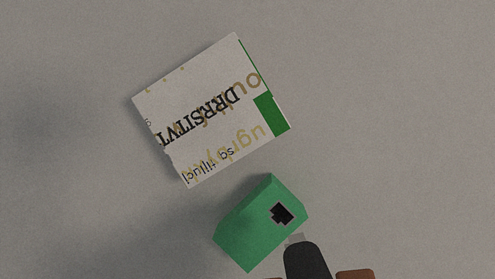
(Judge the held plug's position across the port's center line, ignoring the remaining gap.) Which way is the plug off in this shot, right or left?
It's off to the right.
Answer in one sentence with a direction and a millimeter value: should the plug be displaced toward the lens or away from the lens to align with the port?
It should be displaced 1.2 mm toward the lens.
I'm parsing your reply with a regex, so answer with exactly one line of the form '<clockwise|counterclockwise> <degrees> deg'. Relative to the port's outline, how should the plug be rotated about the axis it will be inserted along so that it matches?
counterclockwise 31 deg
